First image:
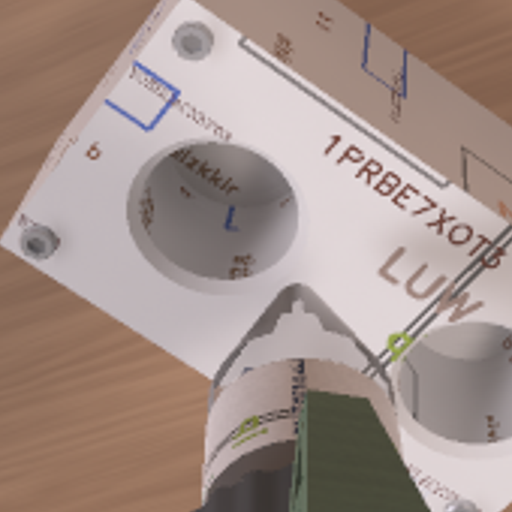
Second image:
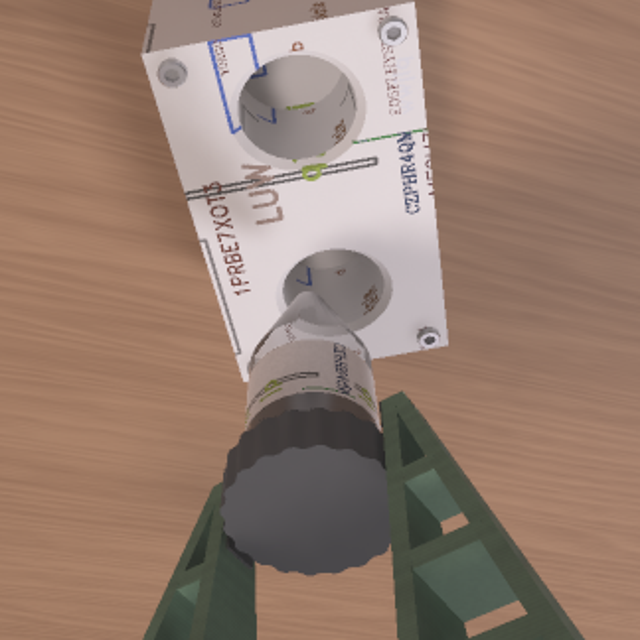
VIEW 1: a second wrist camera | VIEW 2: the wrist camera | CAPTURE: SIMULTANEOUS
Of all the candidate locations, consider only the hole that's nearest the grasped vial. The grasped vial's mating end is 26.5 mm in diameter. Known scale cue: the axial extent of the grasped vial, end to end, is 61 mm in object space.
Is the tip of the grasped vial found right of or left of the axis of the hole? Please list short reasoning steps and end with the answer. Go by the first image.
Leading end at (297, 300), hole at (217, 218)
Gap along the axis ≈ 17.3 mm
Pushed straight in, it lands at (306, 241)
Its miss has a component of 92.2 px right
Scale that way ≈ 5.8 px/mm
Offset = 92.2 / 5.8 = 15.9 mm
=> right

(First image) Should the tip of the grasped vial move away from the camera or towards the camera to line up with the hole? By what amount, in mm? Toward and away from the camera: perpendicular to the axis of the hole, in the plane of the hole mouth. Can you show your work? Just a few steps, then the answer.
The first image: leading end at (297, 300), hole at (217, 218)
The second image: leading end at (308, 302), hole at (334, 293)
Let g be the gap along the axis, d the offset away from the first image's camera, and s the offset to the right in the first image
s ≈ 15.9 mm
In the first image it looks 8.9 mm out along the axis: 0.54 g + 0.84 d - 0.06 s = 8.9
In the second image it looks 1.0 mm out along the axis: 0.68 g - 0.33 d - 0.66 s = 1.0
Solving: g = 17.2 mm, d = 0.7 mm
=> 0.7 mm towards
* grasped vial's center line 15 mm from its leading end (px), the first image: (299, 361)
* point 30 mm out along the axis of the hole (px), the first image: (186, 324)
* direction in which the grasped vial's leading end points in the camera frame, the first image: [-0.01, -0.46, 0.89]
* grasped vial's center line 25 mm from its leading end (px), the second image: (310, 372)
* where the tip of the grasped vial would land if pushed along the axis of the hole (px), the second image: (302, 257)

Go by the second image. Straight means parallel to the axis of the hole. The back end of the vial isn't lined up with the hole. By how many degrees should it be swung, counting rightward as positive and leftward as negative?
+3°

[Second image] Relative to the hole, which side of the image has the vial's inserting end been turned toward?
Right
